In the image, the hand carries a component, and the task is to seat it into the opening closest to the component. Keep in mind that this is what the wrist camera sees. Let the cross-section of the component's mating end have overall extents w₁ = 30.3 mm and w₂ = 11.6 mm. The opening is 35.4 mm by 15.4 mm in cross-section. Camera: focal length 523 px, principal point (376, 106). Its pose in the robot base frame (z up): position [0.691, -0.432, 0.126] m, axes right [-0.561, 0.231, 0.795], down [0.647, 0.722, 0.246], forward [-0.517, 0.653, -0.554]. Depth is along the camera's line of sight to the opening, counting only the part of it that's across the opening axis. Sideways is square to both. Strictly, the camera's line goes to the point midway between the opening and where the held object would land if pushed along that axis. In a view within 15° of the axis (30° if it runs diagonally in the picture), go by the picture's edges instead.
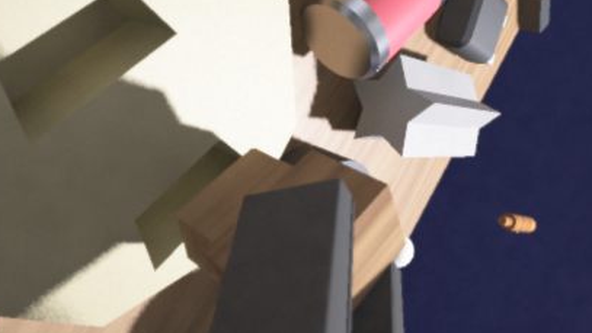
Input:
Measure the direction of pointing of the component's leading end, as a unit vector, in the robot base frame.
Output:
[-0.05, 0.02, -1.00]

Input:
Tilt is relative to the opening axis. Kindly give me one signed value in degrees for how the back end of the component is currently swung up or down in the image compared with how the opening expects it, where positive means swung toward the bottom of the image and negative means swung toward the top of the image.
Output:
+2.3°

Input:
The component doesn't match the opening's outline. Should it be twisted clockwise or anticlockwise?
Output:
anticlockwise

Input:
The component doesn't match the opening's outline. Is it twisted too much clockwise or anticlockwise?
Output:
clockwise

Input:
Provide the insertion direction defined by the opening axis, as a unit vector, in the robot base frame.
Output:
[0.00, 0.00, -1.00]

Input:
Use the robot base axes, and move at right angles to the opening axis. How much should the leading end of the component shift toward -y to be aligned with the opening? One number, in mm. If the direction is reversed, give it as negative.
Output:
-0.2
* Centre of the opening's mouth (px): (195, 197)
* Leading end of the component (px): (224, 194)
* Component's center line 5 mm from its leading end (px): (236, 202)
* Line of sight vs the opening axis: 42.8°
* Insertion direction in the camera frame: [-0.80, -0.25, 0.55]
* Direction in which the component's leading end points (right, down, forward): [-0.76, -0.27, 0.59]
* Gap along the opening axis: 6.9 mm
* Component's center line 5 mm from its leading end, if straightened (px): (237, 201)
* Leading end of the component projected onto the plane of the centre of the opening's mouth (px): (206, 185)
